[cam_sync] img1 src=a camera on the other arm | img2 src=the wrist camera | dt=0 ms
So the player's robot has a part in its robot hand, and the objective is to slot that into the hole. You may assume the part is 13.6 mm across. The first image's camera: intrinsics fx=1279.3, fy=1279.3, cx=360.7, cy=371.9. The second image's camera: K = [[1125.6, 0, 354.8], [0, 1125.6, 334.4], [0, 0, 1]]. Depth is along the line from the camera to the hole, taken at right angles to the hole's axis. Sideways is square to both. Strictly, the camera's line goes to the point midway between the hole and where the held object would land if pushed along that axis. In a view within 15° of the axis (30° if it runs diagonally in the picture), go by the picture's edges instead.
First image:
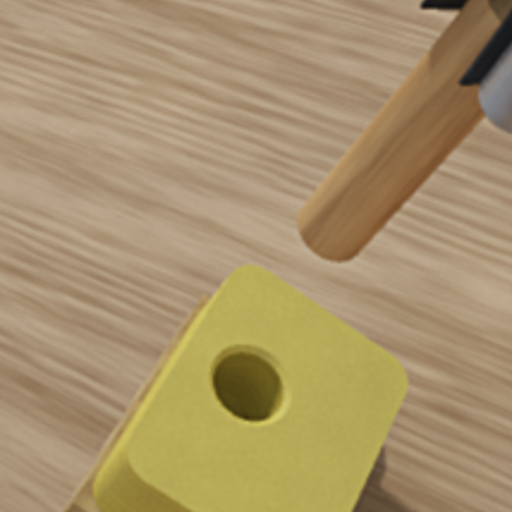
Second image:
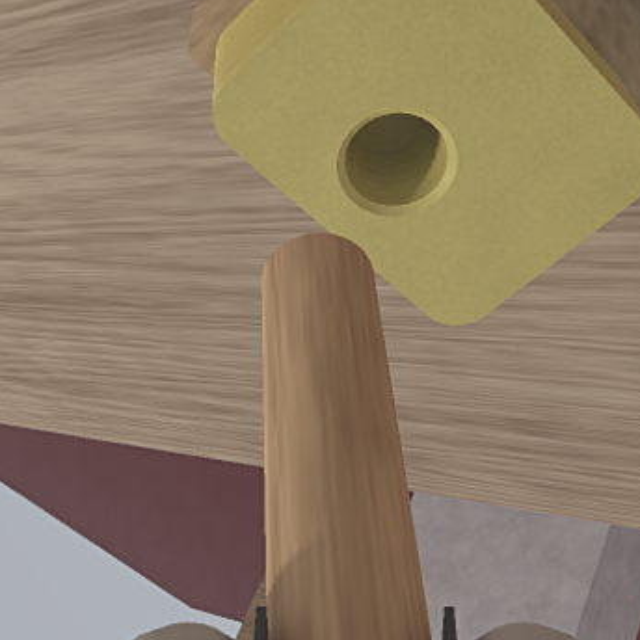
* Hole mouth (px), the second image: (397,164)
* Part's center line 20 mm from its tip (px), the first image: (380,172)
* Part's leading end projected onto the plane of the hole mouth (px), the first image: (251,322)
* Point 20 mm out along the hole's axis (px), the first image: (291,341)
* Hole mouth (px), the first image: (251,384)

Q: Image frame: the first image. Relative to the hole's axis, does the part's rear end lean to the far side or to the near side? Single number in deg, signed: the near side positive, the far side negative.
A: 0

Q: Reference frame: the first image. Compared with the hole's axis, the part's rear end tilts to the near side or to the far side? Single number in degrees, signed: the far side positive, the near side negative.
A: 0
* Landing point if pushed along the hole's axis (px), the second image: (305,137)
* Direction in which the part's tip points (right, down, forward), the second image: [-0.07, -0.60, 0.80]

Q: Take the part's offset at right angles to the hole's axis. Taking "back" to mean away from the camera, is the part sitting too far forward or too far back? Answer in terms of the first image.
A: too far back

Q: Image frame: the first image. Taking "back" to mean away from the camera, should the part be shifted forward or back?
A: forward
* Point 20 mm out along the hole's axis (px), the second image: (412,234)

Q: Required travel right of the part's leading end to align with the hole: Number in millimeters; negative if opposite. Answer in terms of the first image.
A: 8.6

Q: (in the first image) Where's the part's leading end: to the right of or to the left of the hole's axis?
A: Left
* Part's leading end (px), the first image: (330,230)
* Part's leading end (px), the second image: (318,280)
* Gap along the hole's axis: 37.7 mm

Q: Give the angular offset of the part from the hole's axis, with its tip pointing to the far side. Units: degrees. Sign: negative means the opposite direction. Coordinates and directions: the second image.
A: 0

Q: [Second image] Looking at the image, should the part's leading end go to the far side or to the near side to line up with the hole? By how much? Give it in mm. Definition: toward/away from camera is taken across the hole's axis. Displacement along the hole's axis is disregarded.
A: 6.9 mm to the far side

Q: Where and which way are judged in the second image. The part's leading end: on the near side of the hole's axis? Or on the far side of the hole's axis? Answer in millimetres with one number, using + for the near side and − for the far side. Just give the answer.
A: 6.9
